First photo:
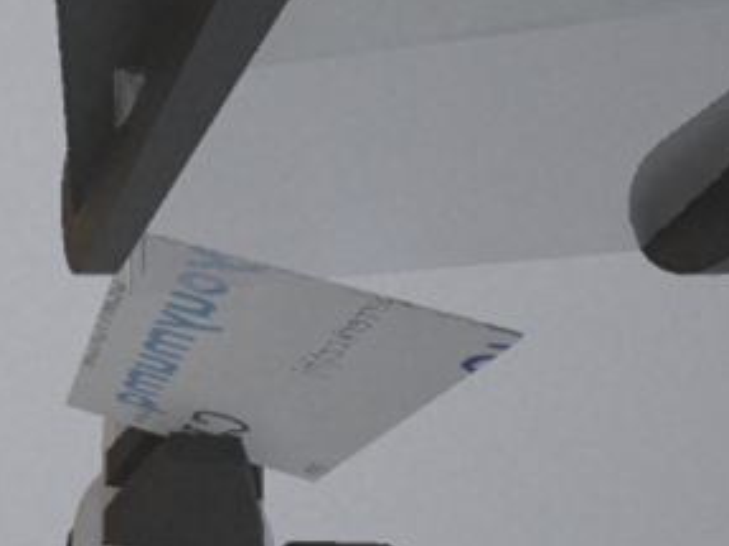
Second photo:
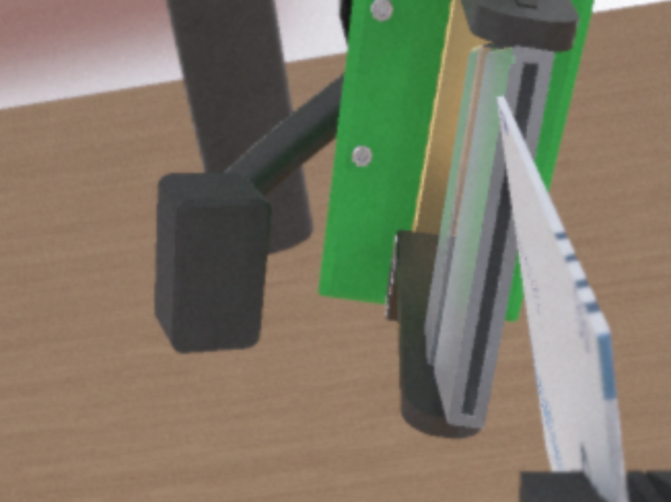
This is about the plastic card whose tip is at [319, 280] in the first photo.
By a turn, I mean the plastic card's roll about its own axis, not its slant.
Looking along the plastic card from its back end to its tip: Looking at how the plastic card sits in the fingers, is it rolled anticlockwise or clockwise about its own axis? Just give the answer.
Anticlockwise
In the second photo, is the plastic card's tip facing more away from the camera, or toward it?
Away
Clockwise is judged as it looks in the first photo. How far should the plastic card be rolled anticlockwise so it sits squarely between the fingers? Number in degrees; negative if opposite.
+12
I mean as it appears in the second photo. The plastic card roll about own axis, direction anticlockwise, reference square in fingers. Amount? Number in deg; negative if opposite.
+12
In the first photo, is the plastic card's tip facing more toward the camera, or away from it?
Toward
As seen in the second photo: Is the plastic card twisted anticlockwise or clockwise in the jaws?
Anticlockwise
